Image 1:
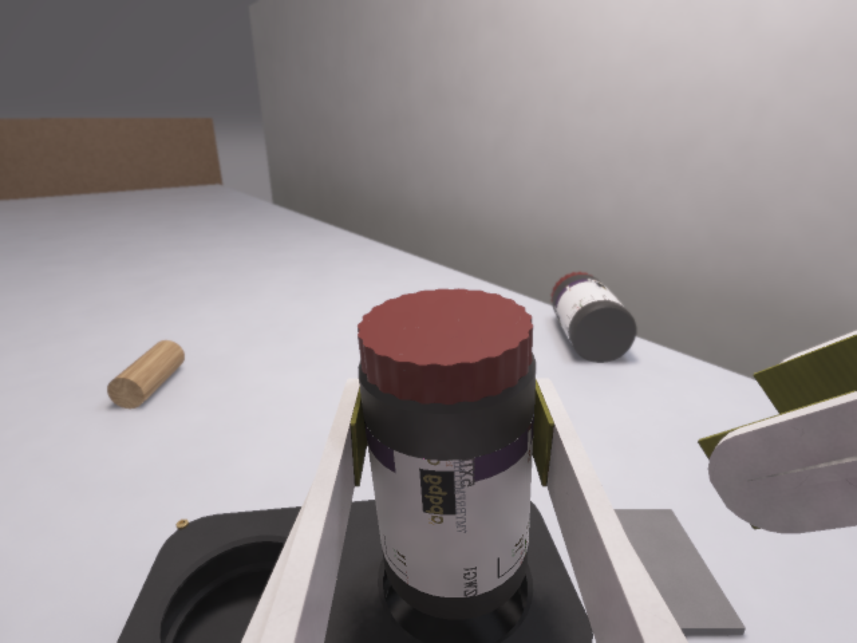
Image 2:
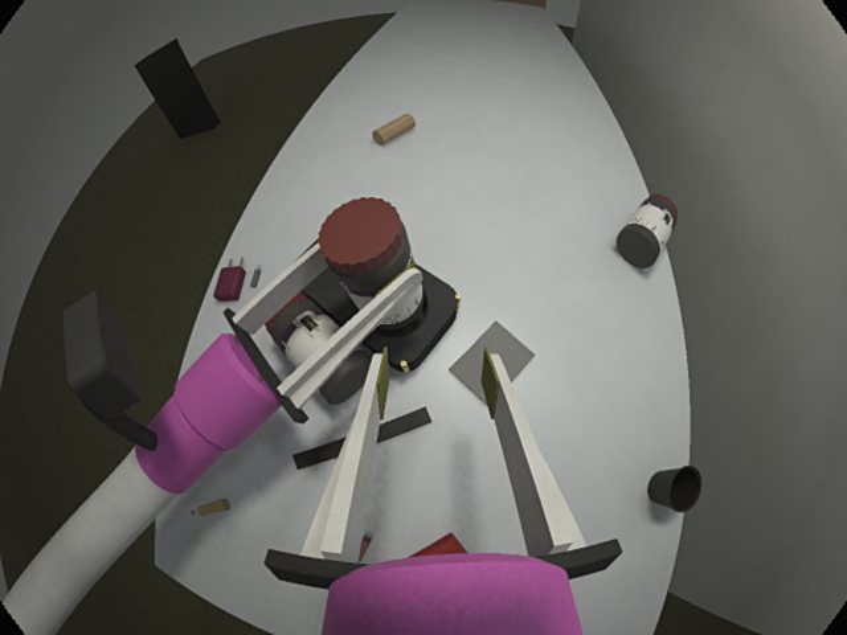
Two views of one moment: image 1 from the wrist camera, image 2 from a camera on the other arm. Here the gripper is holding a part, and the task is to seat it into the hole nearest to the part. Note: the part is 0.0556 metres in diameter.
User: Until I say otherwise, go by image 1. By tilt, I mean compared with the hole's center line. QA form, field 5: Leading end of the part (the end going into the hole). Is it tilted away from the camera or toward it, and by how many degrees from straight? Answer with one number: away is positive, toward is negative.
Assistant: 3°
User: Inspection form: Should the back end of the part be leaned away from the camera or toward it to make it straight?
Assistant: The back end should be leaned 3° away from the camera.
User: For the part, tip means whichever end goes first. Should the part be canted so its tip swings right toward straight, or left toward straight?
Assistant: Left
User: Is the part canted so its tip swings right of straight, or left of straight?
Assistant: Right
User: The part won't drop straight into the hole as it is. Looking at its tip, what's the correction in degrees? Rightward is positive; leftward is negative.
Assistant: -3°
